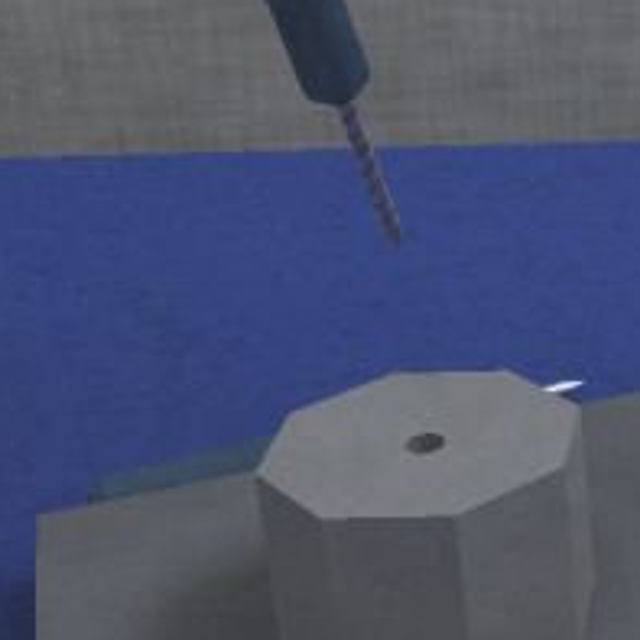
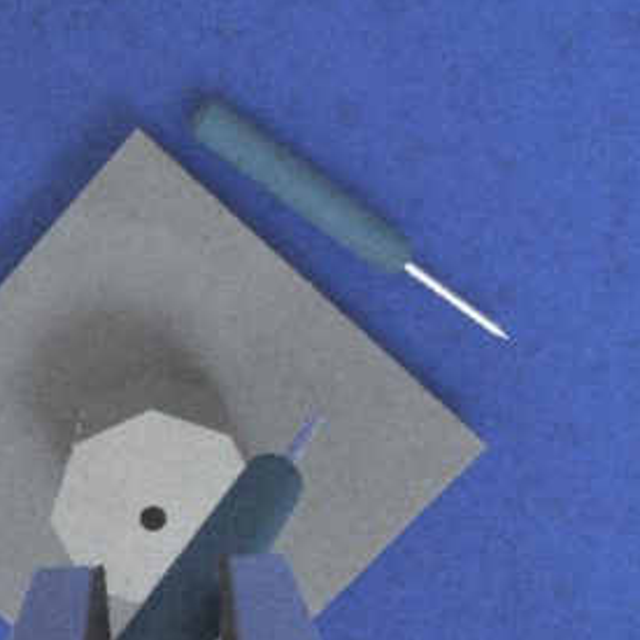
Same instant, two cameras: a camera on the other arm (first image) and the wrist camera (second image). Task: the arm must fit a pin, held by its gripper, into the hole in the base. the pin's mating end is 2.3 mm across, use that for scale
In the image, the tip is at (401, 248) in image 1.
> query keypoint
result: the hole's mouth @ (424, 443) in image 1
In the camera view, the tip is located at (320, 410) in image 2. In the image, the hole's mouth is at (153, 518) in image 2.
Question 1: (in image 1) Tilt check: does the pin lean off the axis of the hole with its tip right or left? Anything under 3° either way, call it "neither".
right

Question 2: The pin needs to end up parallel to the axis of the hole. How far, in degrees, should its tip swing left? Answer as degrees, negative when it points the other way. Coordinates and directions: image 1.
11

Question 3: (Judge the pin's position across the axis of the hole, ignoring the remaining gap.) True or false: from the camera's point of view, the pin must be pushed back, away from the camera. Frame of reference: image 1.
False

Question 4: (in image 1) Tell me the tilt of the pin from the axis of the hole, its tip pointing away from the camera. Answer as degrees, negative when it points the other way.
19

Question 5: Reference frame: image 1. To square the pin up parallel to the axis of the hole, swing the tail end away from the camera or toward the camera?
away
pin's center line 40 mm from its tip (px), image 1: (312, 18)
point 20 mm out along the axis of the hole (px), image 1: (407, 292)
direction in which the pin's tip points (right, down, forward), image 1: [0.19, 0.78, 0.60]
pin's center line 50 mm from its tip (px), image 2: (229, 547)
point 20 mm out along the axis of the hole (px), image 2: (151, 568)
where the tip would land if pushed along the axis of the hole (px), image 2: (311, 391)
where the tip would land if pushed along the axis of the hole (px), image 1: (409, 322)

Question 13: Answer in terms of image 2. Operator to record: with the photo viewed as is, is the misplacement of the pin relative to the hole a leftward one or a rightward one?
Rightward

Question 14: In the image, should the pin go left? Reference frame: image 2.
Yes
